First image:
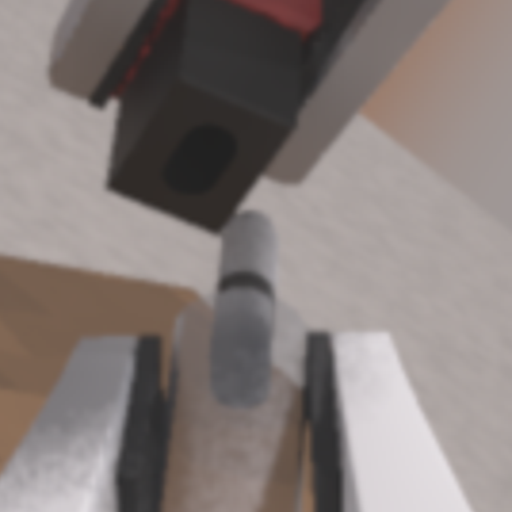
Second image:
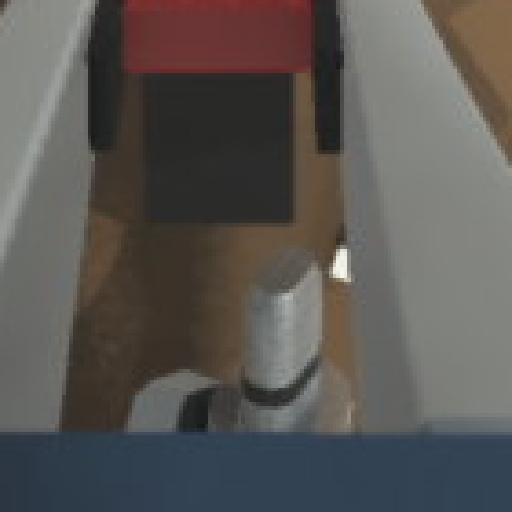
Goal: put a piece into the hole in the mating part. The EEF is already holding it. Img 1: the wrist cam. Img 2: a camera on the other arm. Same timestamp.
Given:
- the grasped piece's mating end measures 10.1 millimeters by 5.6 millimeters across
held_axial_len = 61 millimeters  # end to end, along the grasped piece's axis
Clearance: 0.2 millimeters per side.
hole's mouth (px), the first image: [199, 160]
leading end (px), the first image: [252, 238]
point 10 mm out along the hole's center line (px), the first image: [193, 225]
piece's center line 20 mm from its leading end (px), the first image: [238, 386]
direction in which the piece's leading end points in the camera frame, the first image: [0.06, -0.59, 0.81]
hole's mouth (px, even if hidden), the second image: [221, 169]
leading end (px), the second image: [283, 269]
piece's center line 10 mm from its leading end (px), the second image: [281, 356]
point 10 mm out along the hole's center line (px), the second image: [222, 258]
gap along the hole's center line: 10 mm
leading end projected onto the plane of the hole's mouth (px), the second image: [283, 179]
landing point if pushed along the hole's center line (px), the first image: [256, 172]
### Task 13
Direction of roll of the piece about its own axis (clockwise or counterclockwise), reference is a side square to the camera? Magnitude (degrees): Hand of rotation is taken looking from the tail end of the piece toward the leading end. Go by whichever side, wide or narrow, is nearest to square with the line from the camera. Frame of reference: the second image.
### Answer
27° counterclockwise
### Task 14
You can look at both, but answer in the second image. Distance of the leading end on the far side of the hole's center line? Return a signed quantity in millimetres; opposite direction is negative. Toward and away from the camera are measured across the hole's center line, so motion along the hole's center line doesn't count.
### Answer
-2
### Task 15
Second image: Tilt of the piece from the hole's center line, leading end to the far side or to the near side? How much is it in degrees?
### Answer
0°
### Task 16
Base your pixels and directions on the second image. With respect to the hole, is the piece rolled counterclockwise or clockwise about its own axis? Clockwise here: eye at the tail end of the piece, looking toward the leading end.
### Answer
counterclockwise
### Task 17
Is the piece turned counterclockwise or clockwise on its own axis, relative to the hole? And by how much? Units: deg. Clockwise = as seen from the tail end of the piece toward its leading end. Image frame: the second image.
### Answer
29° counterclockwise
